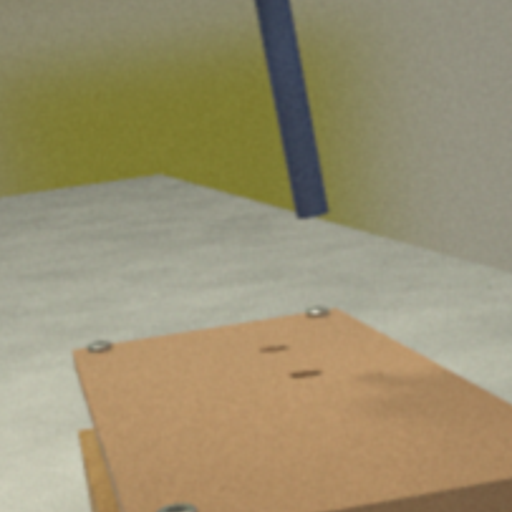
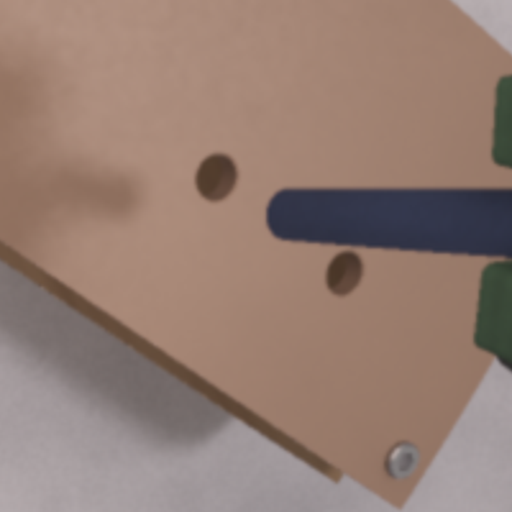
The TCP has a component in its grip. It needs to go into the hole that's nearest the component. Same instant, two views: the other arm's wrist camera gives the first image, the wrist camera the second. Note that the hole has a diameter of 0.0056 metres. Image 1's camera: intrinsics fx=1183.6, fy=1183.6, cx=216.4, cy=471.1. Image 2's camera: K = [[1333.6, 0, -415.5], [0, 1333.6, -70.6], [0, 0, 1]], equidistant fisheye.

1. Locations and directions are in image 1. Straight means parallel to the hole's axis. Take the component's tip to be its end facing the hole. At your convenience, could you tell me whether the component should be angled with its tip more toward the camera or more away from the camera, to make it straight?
Toward

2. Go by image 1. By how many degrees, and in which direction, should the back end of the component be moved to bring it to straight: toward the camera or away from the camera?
5°, away from the camera

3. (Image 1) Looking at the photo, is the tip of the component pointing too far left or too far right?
It's pointing too far right.

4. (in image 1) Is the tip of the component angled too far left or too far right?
Too far right

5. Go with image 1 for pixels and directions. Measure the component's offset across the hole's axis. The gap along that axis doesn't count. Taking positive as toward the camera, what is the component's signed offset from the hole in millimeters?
+3 mm

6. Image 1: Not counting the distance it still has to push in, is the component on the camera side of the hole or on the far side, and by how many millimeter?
On the camera side, 3 mm.

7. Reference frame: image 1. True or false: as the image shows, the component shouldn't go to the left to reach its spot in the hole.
False
